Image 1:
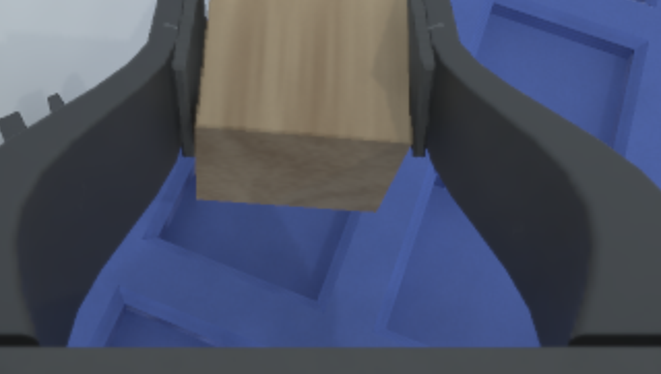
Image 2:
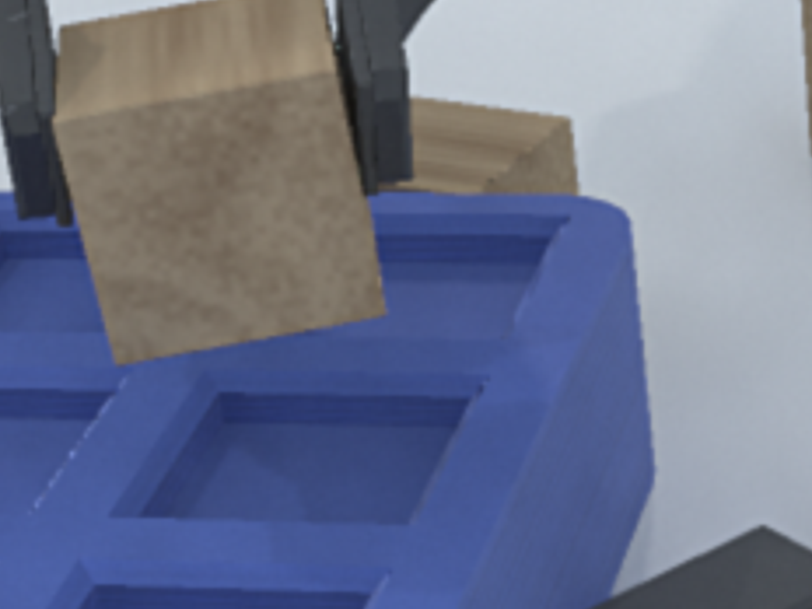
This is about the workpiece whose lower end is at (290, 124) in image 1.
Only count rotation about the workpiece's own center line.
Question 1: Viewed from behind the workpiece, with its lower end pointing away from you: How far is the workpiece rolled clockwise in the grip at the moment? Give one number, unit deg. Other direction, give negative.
+2
